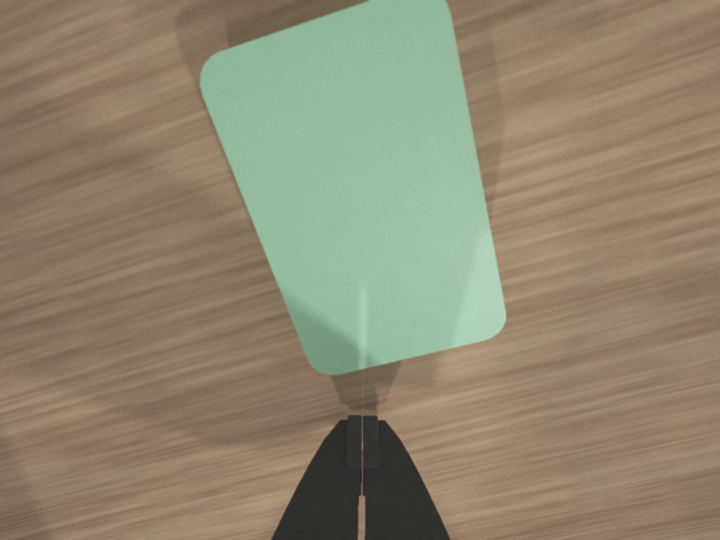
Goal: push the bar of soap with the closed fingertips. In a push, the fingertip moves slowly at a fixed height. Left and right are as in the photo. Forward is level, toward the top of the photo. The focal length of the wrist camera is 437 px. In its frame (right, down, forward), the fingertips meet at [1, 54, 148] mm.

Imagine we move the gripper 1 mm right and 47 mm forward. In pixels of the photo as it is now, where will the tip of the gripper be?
[365, 303]

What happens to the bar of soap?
It slides along with almost no turn.

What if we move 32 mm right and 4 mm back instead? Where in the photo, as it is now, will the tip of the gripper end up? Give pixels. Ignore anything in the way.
[456, 438]
